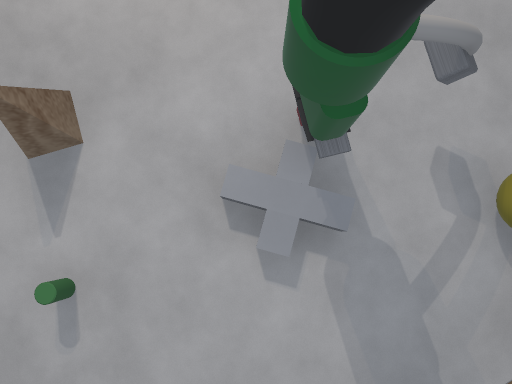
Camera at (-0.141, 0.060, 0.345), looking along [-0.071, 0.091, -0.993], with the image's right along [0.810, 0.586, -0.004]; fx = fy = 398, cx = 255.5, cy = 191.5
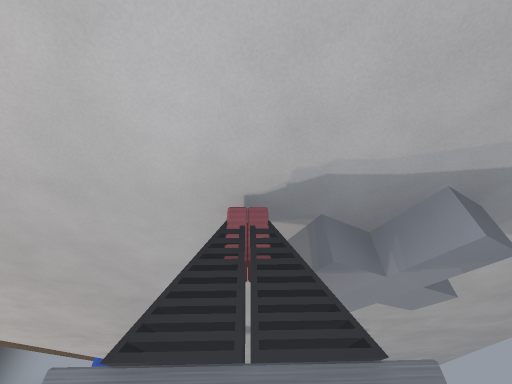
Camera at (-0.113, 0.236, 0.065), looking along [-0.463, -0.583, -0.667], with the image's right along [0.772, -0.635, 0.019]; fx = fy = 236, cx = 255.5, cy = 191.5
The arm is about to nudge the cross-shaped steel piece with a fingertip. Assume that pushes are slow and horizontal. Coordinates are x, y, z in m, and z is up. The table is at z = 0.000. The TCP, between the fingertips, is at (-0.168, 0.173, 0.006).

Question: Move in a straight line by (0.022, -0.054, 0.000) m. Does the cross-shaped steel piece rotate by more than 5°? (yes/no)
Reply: no
